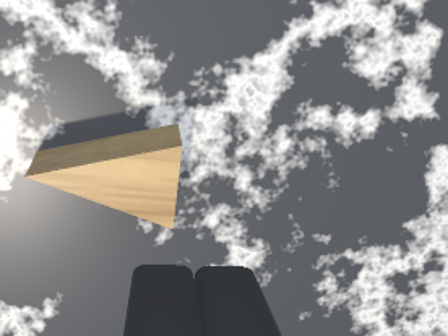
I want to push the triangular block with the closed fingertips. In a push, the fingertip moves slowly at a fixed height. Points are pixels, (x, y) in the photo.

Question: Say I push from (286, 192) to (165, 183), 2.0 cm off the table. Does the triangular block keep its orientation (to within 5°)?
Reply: Yes.

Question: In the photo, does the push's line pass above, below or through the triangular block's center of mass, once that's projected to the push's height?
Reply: Through it
